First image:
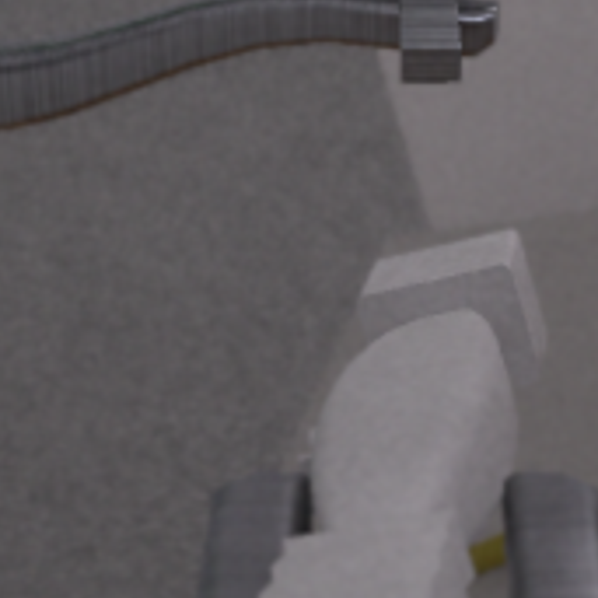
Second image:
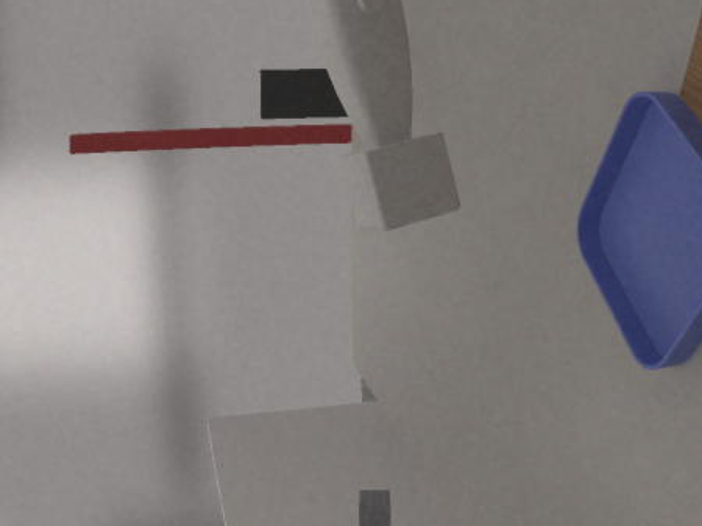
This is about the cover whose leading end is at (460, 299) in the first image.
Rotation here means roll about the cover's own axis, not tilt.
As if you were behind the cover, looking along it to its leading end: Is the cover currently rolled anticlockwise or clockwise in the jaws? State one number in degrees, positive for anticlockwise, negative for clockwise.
16
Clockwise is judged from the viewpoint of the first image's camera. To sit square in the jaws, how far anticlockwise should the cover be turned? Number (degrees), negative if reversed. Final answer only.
-16
